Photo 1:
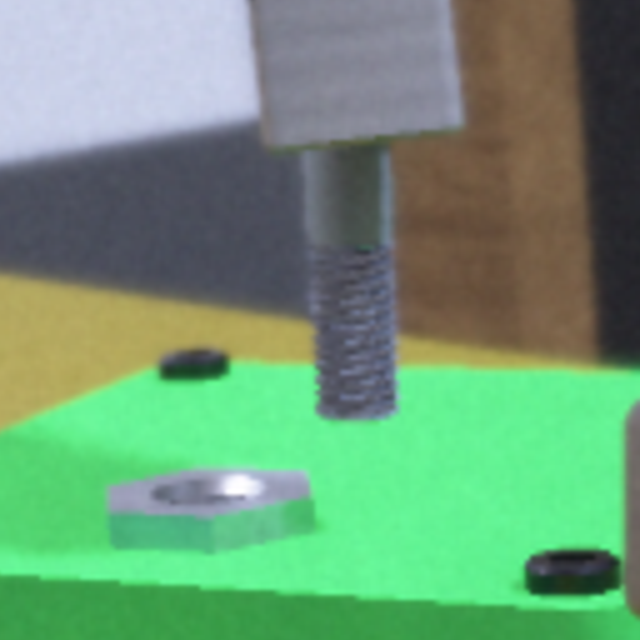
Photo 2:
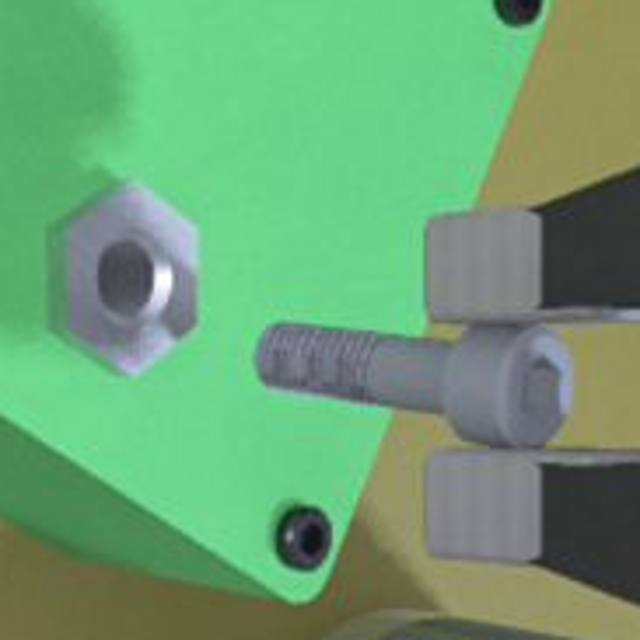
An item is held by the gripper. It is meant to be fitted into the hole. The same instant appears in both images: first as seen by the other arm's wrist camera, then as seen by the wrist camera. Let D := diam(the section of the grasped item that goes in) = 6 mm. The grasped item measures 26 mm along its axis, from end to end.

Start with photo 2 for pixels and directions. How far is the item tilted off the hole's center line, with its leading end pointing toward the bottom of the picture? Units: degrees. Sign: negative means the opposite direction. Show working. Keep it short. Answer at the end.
Leading end at [276, 355]
20 mm back along its center line: [474, 381]
If it were straight, that would be at [469, 366]
The difference has a component of 15.1 px toward the bottom of the picture
At about 13.25 px/mm, that's 15.1 / 13.25 = 1.1 mm
Its rear end leans asin(1.1 / 20) = 3° that way, so its leading end points toward the top of the picture
=> -3

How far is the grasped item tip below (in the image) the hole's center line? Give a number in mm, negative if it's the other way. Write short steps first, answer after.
Leading end at [276, 355], hole at [134, 278]
Gap along the axis ≈ 6.0 mm
Pushed straight in, it lands at [225, 352]
Its miss has a component of 71.0 px toward the bottom of the picture
Scale that way ≈ 11.83 px/mm
Offset = 71.0 / 11.83 = 6.0 mm
=> +6.0

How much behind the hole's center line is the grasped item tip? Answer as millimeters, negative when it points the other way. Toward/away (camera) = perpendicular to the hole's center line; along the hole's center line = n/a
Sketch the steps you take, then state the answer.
Photo 2: leading end at [276, 355], hole at [134, 278]
Photo 1: leading end at [357, 413], hole at [208, 491]
Let g be the gap along the axis, d the offset away from photo 2's camera, and s the offset downward in photo 2
s ≈ 6.0 mm
In photo 2 it looks 11.9 mm out along the axis: 0.66 g + 0.75 d - 0.02 s = 11.9
In photo 1 it looks 4.5 mm out along the axis: 0.98 g - 0.01 d - 0.22 s = 4.5
Solving: g = 6.0 mm, d = 10.7 mm
=> +10.7

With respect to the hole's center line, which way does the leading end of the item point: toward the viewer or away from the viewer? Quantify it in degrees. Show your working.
Leading end at [276, 355]
20 mm back along its center line: [474, 381]
If it were straight, that would be at [469, 366]
The difference has a component of 6.0 px away from the viewer
At about 8.6 px/mm, that's 6.0 / 8.6 = 0.7 mm
Its rear end leans asin(0.7 / 20) = 2° that way, so its leading end points toward the viewer
=> toward, 2 degrees

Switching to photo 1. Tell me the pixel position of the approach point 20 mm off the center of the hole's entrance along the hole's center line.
[184, 210]

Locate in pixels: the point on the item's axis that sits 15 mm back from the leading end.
[348, 197]

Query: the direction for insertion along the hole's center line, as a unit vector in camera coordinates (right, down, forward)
[0.10, 0.99, 0.12]

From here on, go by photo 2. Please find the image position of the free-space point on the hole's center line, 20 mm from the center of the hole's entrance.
[313, 280]

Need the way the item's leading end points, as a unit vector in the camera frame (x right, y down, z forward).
[-0.62, -0.11, 0.77]

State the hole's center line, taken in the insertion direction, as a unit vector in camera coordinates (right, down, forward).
[-0.60, -0.05, 0.80]

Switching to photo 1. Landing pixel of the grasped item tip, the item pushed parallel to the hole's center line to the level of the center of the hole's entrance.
[364, 499]

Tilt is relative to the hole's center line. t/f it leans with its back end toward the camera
true
